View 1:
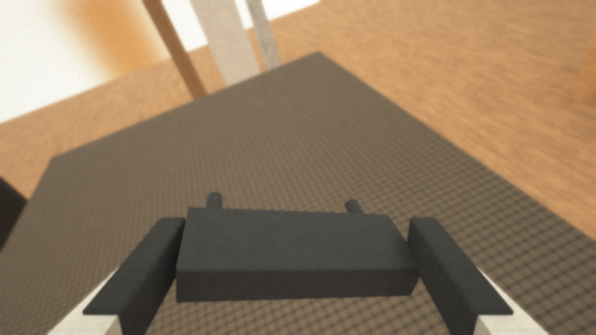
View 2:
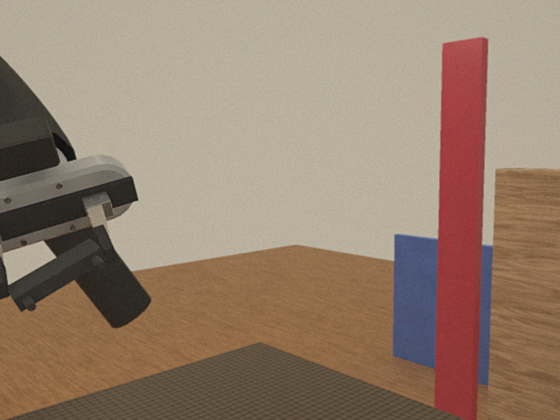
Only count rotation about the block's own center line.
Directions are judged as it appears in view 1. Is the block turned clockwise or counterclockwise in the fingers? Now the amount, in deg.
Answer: 10° clockwise
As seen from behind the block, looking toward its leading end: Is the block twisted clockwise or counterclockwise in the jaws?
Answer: Clockwise
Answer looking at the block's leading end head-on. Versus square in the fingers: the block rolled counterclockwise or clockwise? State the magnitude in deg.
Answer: 10° counterclockwise
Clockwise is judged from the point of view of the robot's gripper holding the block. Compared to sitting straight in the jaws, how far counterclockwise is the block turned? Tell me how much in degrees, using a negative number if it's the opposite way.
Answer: -10
